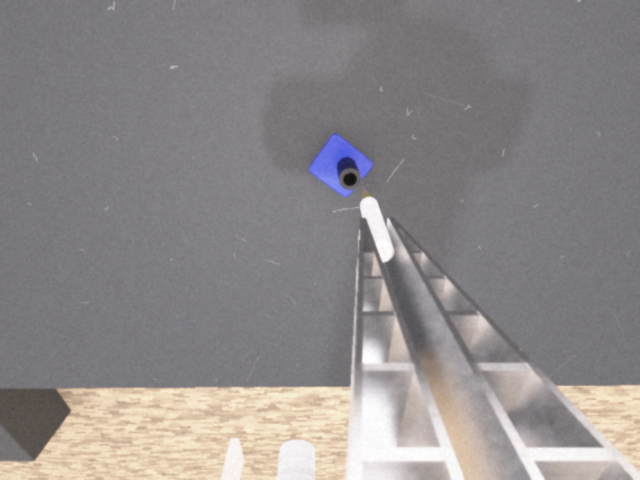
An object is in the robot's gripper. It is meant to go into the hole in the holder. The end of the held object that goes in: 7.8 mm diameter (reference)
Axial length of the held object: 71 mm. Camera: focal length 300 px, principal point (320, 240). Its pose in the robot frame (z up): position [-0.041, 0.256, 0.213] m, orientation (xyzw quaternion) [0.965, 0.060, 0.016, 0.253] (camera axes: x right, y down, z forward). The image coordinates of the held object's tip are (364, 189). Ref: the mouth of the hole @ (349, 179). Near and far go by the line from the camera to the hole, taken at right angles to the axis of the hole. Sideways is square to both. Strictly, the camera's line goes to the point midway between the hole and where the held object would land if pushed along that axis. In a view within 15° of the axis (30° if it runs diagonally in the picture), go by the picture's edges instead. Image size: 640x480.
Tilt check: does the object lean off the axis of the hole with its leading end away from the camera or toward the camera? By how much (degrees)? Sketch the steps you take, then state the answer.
If it were straight, the object would be seen about 21° from end-on
It's seen about 19° from end-on
Its tail end leans 21 - 19 = 2° toward the camera, so its leading end points away from the camera
So: 2° away
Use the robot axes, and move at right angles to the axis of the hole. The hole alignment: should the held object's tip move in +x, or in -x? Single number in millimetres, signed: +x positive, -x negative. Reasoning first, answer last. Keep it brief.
Move right ≈ -6.0 mm, along [0.89, 0.46, 0.00]
Move away from the camera ≈ -4.4 mm, along [0.46, -0.89, 0.00]
x: -6.0 × 0.89 + -4.4 × 0.46 = -7.4 mm
So: -7.4
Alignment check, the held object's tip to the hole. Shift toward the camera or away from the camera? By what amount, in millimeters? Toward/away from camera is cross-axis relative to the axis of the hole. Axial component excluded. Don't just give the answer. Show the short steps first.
Leading end at (364, 189), hole at (349, 179)
Gap along the axis ≈ 12.4 mm
Pushed straight in, it lands at (361, 182)
Its miss has a component of 7.1 px away from the camera
Scale that way ≈ 1.6 px/mm
Offset = 7.1 / 1.6 = 4.4 mm
So: 4.4 mm toward
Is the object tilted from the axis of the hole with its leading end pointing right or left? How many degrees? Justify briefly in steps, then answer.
Leading end at (364, 189)
50 mm back along its center line: (375, 228)
If it were straight, that would be at (379, 231)
The difference has a component of 3.6 px left
At about 2.44 px/mm, that's 3.6 / 2.44 = 1.5 mm
Its tail end leans asin(1.5 / 50) = 2° that way, so its leading end points right
So: 2° right
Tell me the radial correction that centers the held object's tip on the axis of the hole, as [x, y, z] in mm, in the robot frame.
[-7.4, 1.1, 0.0]
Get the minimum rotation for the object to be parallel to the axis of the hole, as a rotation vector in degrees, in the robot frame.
[1, 2, 0]
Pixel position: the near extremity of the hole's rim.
(347, 173)
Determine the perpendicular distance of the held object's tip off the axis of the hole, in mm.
7.5
